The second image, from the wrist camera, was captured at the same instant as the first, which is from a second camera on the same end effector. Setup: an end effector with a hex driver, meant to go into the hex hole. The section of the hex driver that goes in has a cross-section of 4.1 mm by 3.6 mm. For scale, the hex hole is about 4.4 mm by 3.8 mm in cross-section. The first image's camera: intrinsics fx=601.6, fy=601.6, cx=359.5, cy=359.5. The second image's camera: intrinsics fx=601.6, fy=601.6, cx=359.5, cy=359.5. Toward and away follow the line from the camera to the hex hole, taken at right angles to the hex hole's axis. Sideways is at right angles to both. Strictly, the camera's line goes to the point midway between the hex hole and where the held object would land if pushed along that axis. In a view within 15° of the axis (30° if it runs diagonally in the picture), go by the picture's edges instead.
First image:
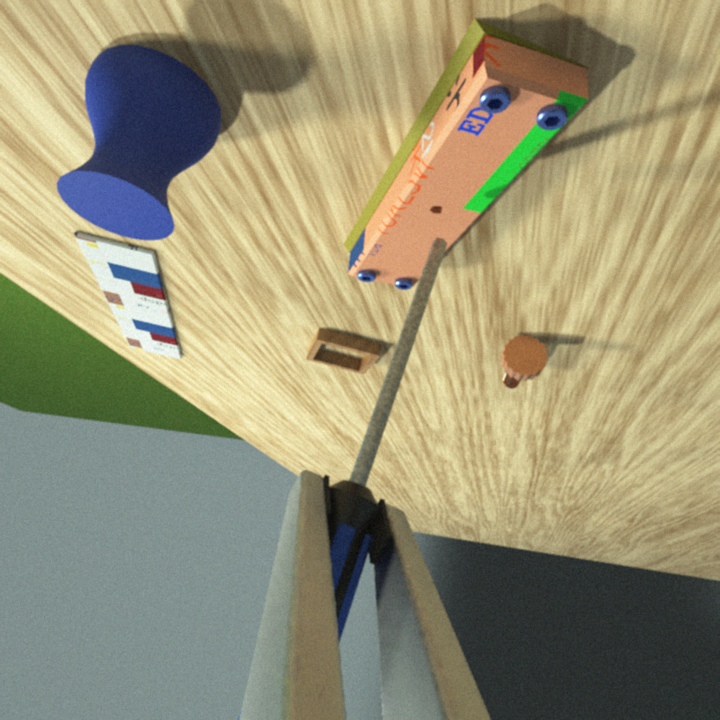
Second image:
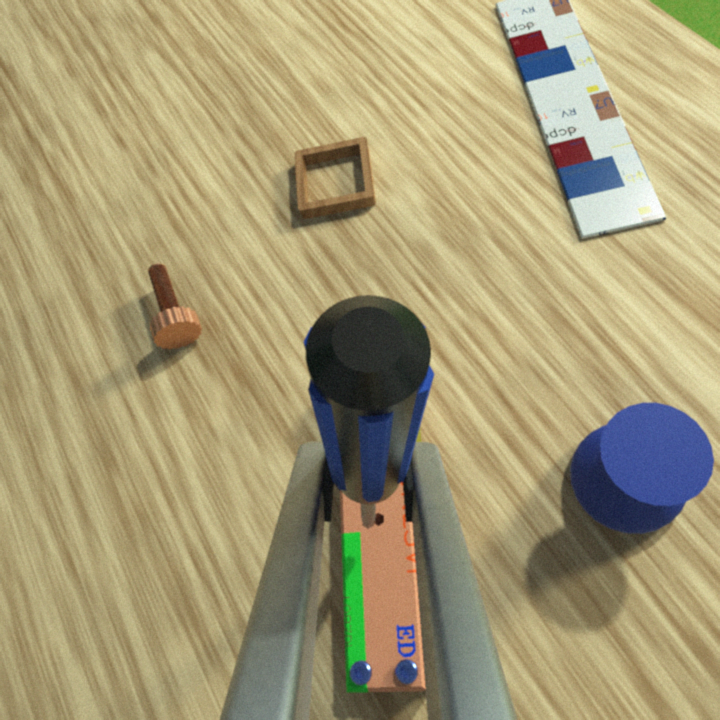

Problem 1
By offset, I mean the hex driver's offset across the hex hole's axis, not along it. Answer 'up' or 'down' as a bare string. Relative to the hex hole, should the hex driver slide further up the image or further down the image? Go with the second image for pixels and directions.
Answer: up
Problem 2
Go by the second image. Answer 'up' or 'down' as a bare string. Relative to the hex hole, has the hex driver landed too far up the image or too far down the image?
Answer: down
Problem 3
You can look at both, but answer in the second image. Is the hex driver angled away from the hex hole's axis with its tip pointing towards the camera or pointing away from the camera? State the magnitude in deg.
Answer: 14° away
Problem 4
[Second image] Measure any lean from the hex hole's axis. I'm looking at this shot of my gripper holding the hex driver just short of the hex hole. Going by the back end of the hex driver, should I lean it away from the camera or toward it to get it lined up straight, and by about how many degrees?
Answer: Away from the camera, 14°
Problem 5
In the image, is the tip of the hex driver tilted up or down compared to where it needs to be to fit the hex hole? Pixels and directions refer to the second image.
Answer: down
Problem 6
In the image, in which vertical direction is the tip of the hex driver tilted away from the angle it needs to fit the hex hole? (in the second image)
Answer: Down
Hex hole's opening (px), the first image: (436, 209)
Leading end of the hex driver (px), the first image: (440, 241)
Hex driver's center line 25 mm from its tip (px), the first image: (414, 316)
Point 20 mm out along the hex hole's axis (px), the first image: (434, 272)
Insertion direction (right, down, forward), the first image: [0.07, -0.94, 0.32]
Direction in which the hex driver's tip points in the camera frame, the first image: [0.32, -0.86, 0.38]
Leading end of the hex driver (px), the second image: (368, 522)
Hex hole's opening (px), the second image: (378, 519)
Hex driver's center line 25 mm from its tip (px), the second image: (368, 509)
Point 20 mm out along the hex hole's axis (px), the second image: (361, 510)
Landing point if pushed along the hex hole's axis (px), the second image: (377, 526)
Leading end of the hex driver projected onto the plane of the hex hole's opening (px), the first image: (441, 205)
